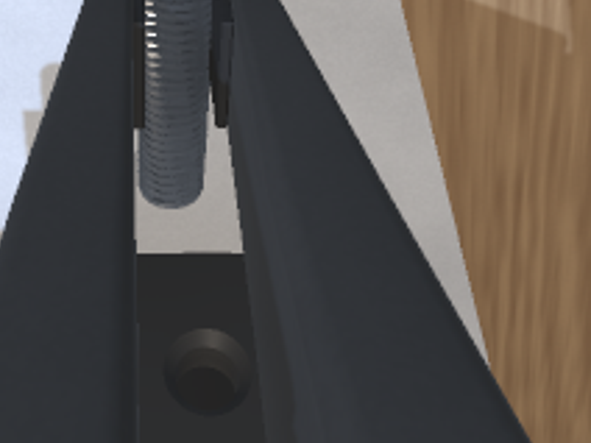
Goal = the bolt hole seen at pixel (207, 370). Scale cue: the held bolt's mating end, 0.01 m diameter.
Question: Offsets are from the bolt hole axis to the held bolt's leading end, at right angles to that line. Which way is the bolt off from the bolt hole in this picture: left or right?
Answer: left

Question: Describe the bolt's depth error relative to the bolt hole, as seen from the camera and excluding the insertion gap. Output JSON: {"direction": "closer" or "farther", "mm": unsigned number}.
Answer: {"direction": "farther", "mm": 4.5}

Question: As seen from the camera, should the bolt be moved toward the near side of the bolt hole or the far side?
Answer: near

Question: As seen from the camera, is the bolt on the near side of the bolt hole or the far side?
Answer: far
